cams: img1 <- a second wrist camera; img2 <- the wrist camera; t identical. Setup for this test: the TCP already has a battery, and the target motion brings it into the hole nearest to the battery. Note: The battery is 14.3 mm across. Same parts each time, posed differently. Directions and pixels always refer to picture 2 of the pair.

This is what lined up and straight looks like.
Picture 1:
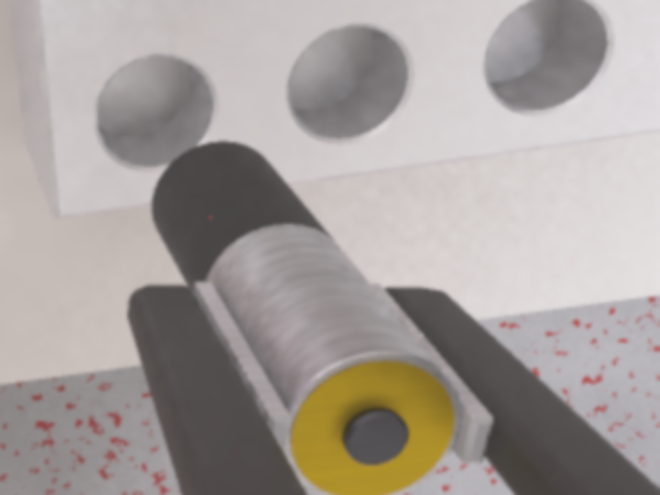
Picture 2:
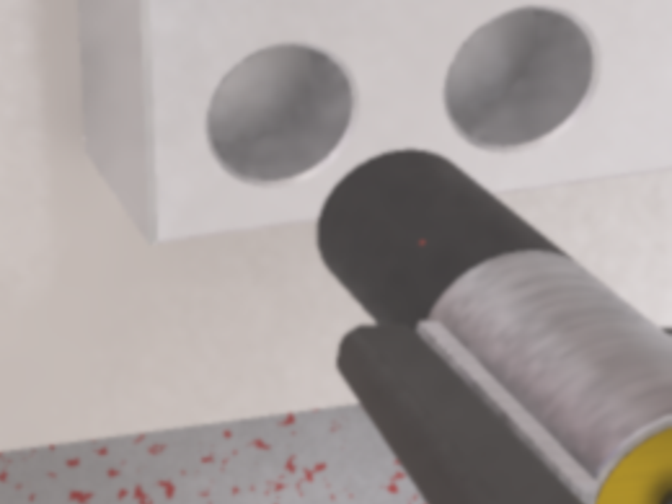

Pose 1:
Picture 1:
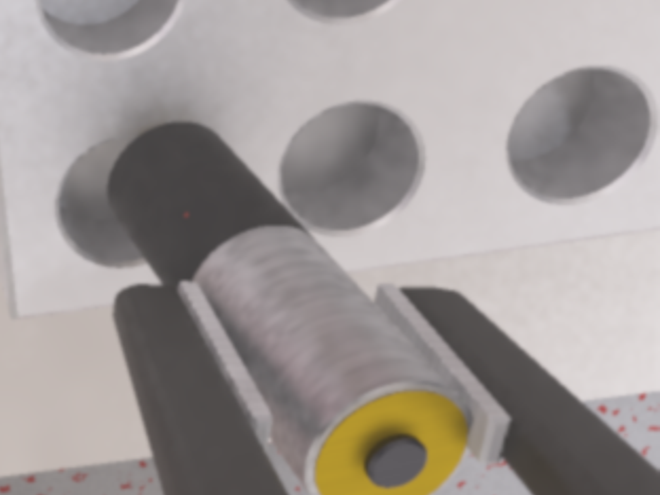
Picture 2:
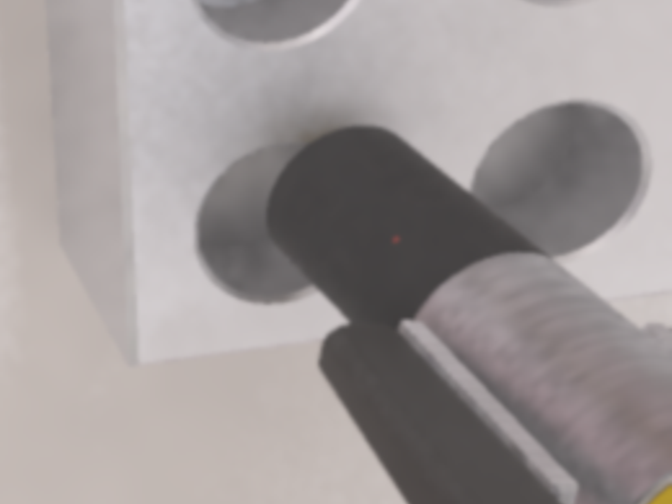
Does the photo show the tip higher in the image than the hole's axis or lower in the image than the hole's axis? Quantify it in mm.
Higher, 4.0 mm

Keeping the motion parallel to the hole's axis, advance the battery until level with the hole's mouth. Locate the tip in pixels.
(328, 184)
